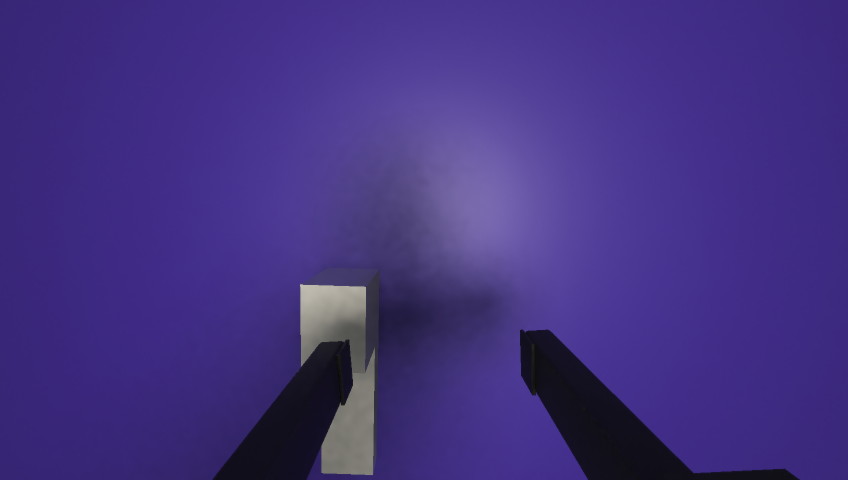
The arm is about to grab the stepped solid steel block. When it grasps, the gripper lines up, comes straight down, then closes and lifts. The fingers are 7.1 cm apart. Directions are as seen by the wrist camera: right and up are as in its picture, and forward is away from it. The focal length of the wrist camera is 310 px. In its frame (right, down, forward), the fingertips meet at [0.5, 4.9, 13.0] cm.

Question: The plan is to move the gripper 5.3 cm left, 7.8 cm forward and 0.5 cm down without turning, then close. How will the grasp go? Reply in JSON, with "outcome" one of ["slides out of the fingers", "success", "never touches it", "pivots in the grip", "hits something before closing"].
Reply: {"outcome": "success"}

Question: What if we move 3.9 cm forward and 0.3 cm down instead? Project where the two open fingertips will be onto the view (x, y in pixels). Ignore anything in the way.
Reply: [368, 339] and [498, 332]

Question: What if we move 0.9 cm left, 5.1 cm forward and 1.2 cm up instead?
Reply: [355, 307] and [477, 300]

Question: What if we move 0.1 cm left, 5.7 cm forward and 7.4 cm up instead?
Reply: [371, 202] and [488, 195]

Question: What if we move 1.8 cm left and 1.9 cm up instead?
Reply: [308, 316] and [477, 306]
